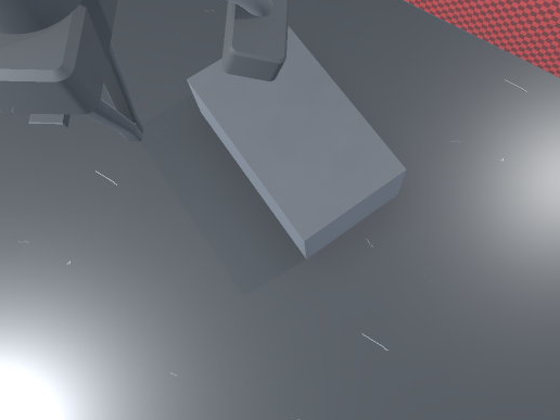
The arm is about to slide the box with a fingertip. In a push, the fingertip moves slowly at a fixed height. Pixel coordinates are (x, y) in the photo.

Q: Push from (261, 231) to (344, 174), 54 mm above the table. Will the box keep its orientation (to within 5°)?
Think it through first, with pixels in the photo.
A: In the photo, it goes mostly right.
The center of mass is at (295, 138). Projected to the push's height, it's at (294, 128).
The push's line passes below the center of mass.
Pushing right, below the center of mass, turns it counterclockwise.
Answer: No.
